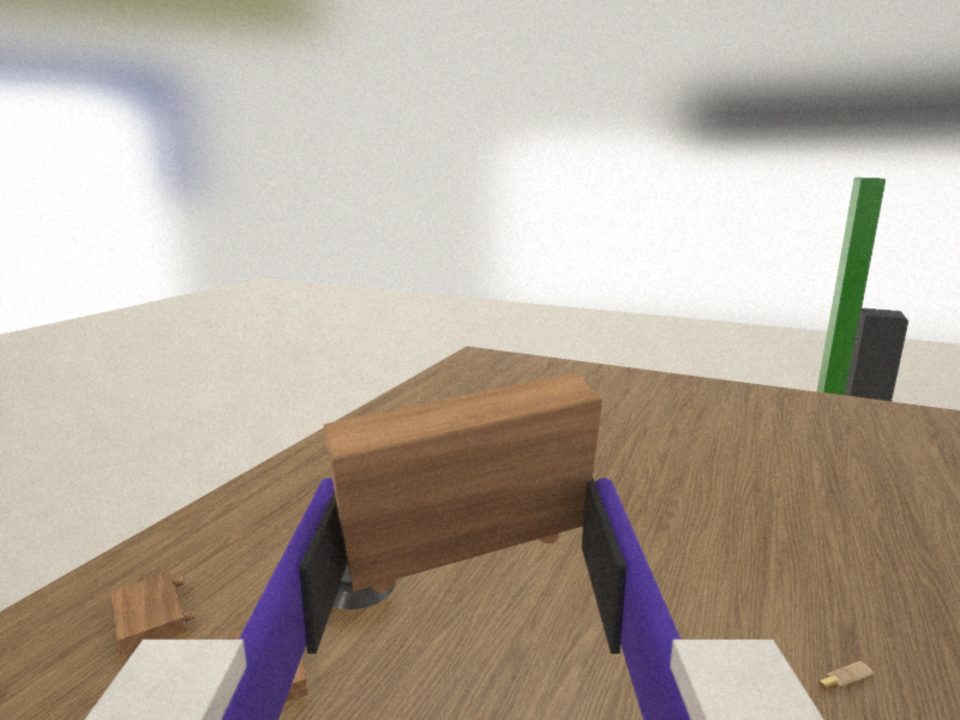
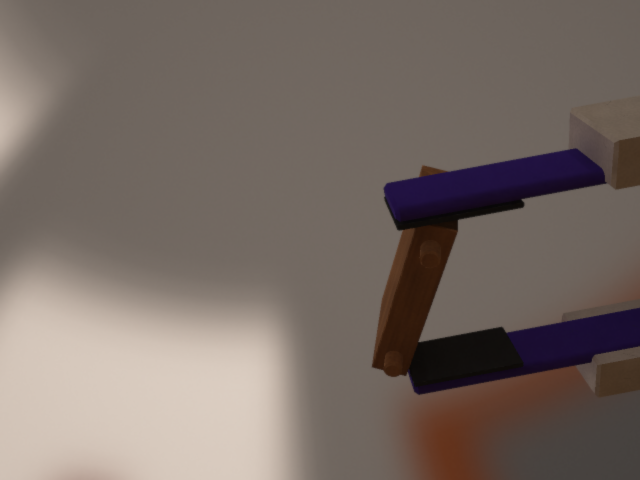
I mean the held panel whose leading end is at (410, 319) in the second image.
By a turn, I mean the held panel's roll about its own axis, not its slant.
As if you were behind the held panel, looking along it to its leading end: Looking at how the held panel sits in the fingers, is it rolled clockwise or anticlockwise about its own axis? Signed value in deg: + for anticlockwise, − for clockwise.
+19.6
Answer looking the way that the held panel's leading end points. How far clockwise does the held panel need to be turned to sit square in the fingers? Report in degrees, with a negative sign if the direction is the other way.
+19.6
